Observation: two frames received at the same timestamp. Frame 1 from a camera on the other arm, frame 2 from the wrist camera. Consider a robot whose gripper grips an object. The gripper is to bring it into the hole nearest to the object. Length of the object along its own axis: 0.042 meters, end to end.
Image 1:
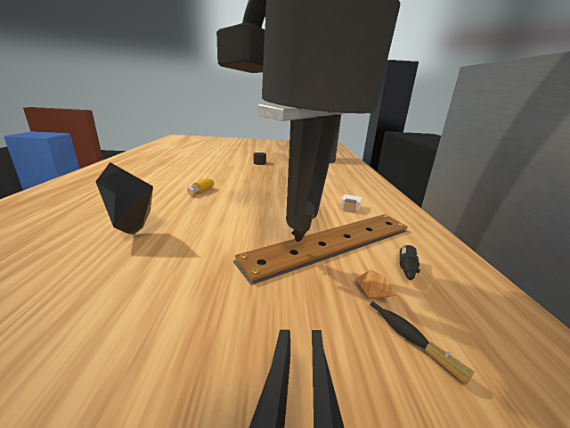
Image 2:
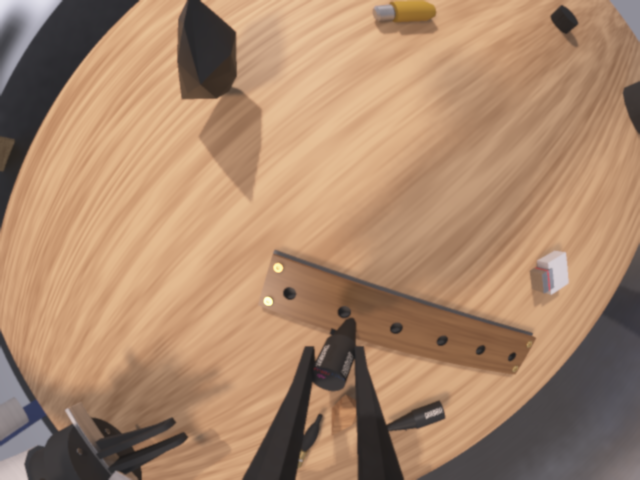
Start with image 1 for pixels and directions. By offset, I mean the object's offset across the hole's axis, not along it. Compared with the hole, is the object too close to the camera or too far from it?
Too far
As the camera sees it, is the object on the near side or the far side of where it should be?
the far side
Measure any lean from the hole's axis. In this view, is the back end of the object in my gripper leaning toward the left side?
No
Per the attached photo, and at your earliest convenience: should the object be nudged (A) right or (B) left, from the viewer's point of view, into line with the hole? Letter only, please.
B
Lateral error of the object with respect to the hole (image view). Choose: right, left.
Right
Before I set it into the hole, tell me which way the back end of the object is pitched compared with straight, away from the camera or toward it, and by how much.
Toward the camera by 19°
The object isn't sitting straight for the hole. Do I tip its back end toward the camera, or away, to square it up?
Away
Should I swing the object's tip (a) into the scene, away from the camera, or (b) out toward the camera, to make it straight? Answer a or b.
b
